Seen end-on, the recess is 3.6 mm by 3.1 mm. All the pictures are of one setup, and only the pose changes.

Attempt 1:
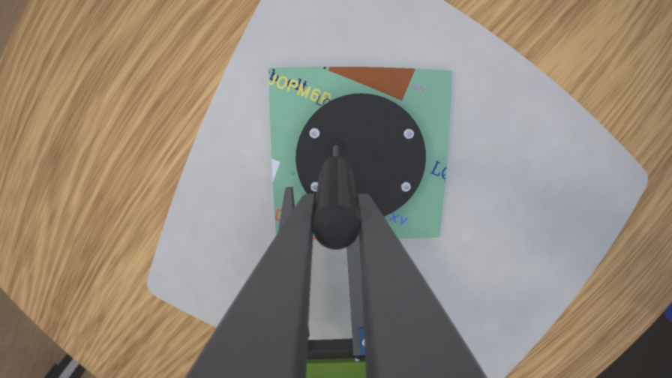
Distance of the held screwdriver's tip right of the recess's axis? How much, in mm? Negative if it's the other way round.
0.0

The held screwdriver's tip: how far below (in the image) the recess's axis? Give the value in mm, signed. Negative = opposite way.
0.0

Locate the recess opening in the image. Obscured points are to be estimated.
(336, 146)

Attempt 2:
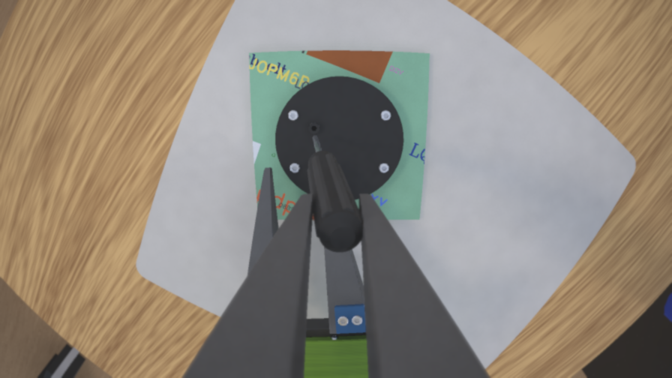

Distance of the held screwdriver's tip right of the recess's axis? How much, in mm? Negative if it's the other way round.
1.1

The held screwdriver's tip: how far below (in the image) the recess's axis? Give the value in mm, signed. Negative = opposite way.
4.1

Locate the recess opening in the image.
(314, 128)

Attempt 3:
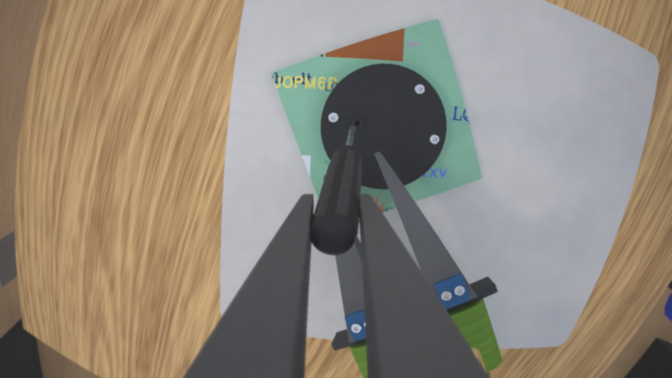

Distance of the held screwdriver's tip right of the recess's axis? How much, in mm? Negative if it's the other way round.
-3.5

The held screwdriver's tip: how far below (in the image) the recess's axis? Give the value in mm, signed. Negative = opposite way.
1.3

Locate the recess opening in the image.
(357, 123)

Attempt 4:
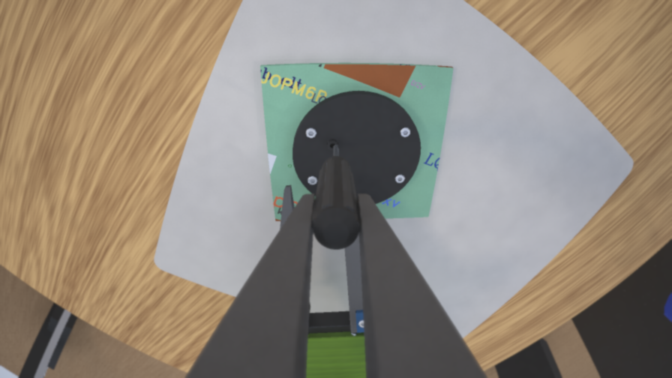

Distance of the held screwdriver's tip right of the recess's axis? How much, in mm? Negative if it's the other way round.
2.0

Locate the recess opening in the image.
(332, 145)

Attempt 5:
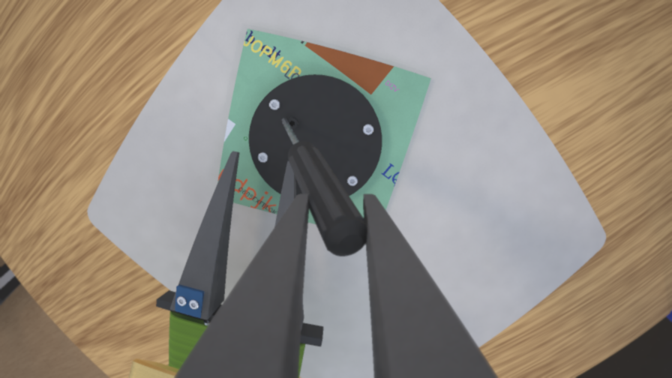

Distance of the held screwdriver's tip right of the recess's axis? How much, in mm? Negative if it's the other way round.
-4.3

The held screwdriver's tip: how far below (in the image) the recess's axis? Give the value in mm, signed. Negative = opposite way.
-2.5

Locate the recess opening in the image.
(292, 123)

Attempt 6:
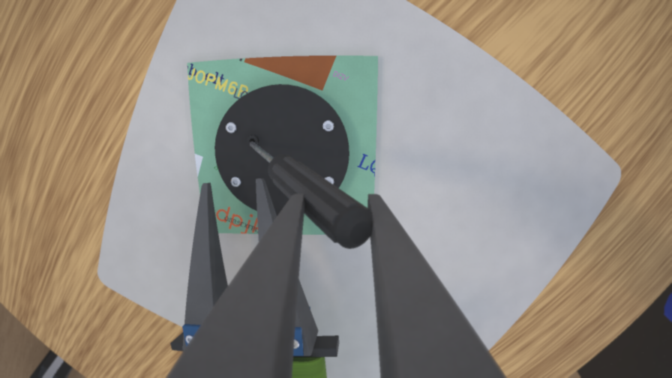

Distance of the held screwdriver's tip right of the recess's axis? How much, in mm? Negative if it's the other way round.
0.0

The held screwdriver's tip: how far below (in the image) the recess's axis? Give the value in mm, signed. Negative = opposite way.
1.3

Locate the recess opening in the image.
(252, 141)
